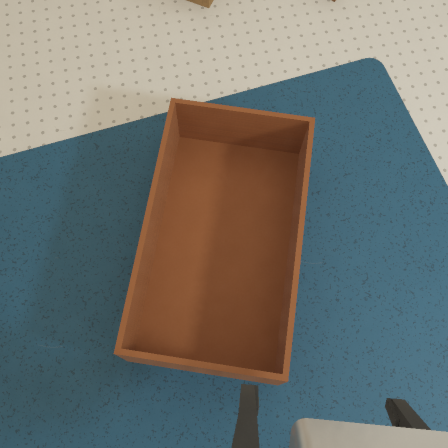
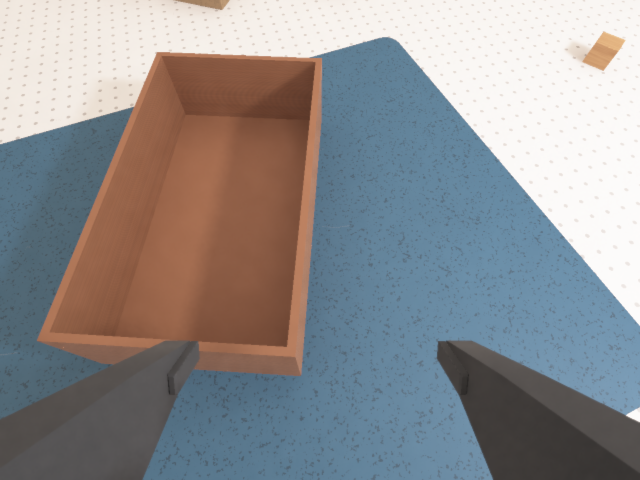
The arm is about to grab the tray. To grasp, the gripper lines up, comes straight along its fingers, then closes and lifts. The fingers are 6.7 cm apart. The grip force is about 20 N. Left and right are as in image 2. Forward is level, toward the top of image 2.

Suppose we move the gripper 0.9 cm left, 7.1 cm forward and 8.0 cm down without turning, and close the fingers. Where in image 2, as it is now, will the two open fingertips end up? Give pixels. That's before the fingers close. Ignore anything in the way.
(243, 251) and (362, 251)

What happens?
It's held firmly, and lifts cleanly.

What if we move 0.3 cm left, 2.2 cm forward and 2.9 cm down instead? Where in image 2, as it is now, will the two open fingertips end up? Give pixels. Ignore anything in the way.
(223, 305) and (399, 305)

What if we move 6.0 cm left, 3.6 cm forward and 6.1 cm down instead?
(120, 299) and (262, 299)

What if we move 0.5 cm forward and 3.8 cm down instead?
(230, 356) and (407, 355)

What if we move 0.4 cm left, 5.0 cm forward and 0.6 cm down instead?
(213, 212) and (399, 212)

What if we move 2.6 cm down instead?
(221, 365) and (415, 365)

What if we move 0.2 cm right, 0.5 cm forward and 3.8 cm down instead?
(235, 358) and (411, 357)

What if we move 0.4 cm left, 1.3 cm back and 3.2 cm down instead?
(207, 408) and (403, 408)
